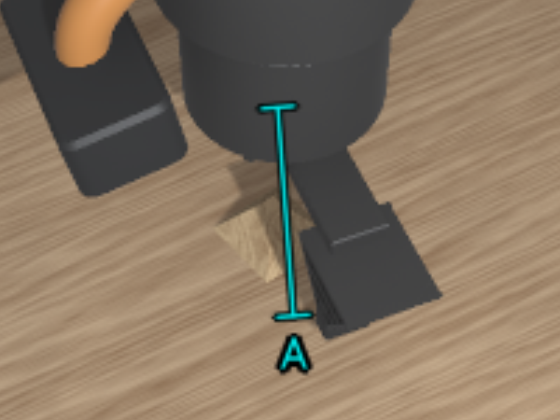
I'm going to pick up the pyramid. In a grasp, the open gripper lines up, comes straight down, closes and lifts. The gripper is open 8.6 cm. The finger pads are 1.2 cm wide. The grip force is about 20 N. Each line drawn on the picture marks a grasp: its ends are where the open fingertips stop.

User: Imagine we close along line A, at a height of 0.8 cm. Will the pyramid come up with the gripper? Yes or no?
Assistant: No
